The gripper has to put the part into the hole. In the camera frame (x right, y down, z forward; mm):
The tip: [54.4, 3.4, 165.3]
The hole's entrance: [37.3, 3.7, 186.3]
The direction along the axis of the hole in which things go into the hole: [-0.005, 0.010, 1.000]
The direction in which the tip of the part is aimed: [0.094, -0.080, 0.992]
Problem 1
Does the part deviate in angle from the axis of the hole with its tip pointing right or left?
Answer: right
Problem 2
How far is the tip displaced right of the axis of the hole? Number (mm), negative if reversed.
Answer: 16.9
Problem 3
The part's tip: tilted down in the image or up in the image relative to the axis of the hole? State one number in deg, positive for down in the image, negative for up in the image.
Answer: -5
